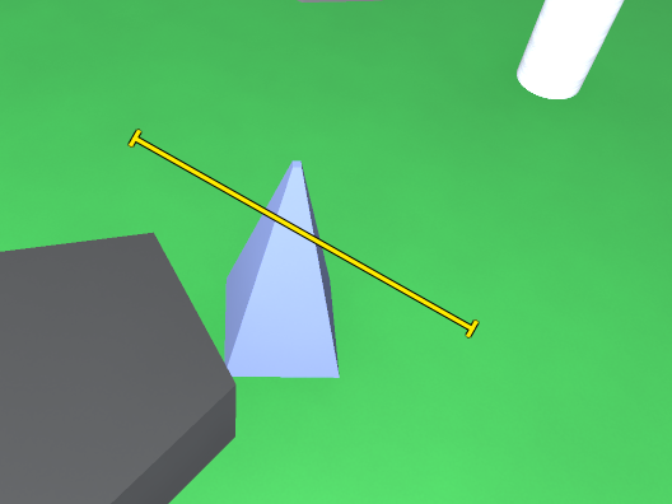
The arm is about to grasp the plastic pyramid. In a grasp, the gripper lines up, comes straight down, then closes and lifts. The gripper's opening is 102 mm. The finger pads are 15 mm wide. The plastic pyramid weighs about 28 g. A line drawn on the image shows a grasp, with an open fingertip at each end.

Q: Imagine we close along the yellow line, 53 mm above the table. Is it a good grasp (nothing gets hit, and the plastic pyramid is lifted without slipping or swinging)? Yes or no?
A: Yes
